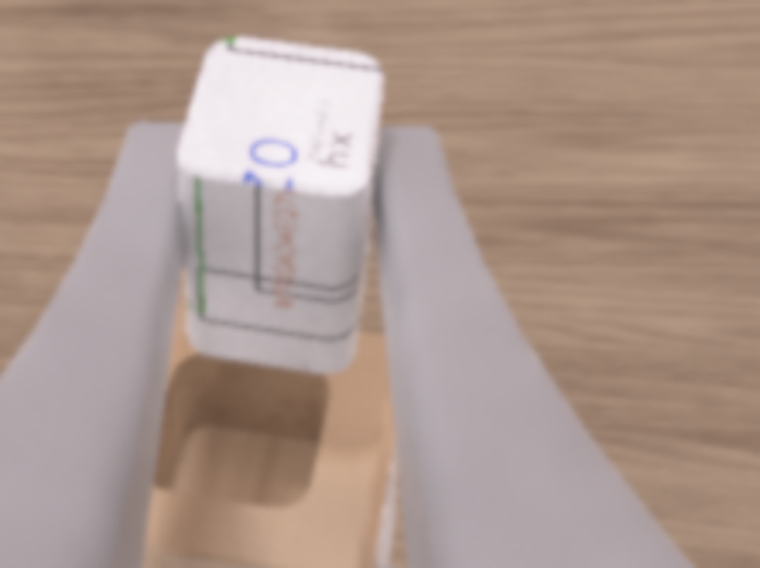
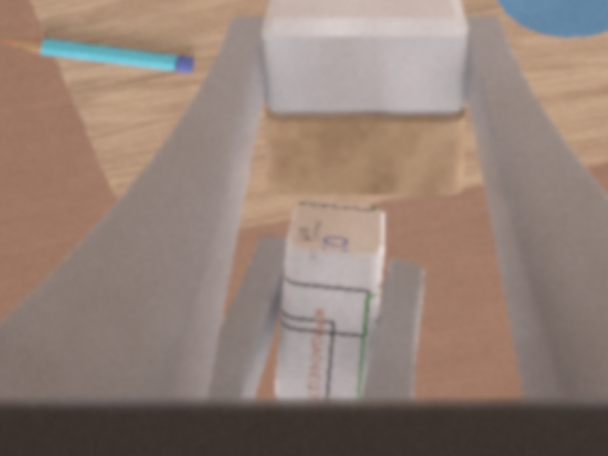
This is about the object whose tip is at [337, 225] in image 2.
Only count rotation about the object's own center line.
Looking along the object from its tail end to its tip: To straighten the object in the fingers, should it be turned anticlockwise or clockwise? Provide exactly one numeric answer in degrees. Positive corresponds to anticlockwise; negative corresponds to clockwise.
9
